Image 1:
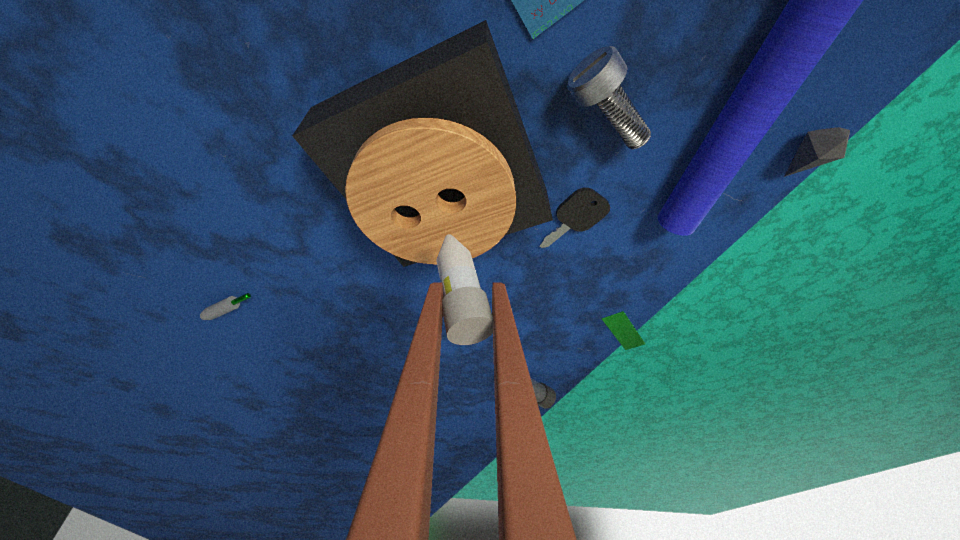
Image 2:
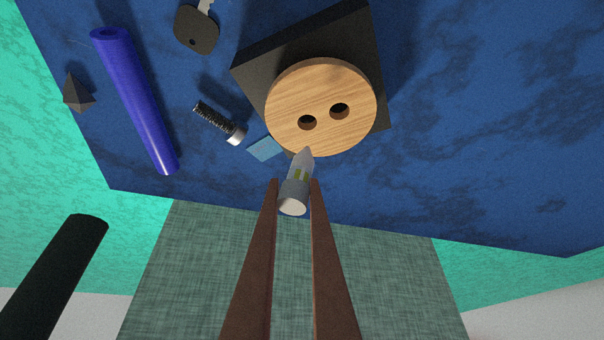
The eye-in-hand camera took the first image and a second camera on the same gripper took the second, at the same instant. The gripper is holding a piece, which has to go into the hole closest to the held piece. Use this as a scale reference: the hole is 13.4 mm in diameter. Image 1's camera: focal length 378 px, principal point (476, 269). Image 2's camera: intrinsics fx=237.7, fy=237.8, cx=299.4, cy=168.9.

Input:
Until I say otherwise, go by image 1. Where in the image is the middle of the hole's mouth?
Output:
(451, 201)

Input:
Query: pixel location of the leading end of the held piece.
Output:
(448, 237)

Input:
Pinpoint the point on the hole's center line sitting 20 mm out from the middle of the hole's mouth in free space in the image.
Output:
(448, 232)

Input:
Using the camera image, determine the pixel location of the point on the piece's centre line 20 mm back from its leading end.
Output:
(458, 275)

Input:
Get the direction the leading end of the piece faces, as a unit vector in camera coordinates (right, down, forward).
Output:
[-0.21, -0.73, 0.65]

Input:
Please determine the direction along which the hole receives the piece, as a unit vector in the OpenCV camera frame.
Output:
[0.00, -0.74, 0.67]

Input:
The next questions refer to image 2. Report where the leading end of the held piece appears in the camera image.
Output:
(307, 147)

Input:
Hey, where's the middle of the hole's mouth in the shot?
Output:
(307, 122)

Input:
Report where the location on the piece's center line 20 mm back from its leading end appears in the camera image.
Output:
(300, 171)

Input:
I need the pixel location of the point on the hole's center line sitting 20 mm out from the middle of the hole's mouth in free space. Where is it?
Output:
(307, 142)

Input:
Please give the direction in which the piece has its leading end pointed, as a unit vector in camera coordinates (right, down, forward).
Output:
[0.21, -0.73, 0.65]

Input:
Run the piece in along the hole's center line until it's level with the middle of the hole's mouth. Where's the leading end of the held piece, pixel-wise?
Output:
(306, 123)

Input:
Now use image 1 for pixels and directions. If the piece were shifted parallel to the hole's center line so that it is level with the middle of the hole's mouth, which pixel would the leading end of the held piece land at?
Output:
(451, 199)

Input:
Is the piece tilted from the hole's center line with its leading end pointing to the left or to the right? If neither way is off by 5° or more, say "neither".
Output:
left

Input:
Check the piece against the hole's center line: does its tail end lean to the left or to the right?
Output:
right
